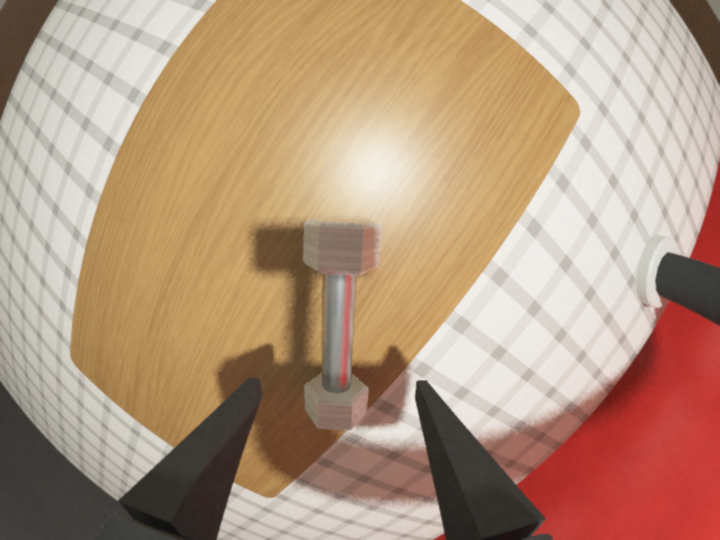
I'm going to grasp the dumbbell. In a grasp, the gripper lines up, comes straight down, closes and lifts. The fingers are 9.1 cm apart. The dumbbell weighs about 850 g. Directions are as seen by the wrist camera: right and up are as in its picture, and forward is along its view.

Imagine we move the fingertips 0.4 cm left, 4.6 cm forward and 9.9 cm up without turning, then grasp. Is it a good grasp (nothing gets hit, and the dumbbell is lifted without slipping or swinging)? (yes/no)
no
